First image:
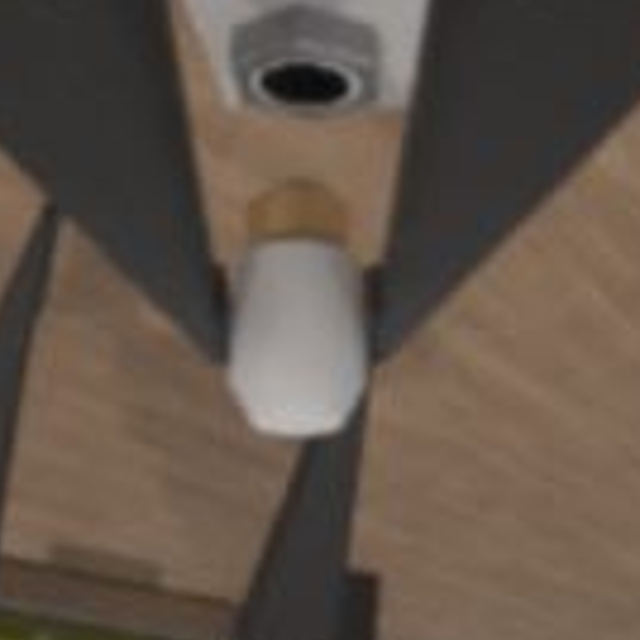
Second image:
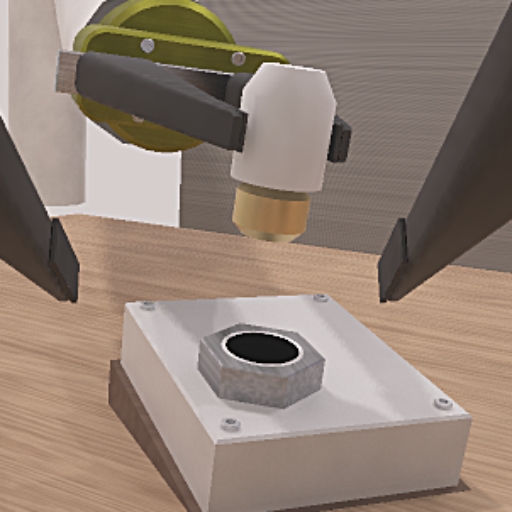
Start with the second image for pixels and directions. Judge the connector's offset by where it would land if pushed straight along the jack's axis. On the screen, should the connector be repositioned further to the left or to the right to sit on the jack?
It should be repositioned further to the right.

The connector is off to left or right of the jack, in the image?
Left

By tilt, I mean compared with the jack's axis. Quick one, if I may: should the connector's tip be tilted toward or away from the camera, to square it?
Away

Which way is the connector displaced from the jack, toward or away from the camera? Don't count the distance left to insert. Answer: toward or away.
away

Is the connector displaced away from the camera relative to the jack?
Yes

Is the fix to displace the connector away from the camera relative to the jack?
No

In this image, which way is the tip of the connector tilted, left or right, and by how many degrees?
Left, 2 degrees
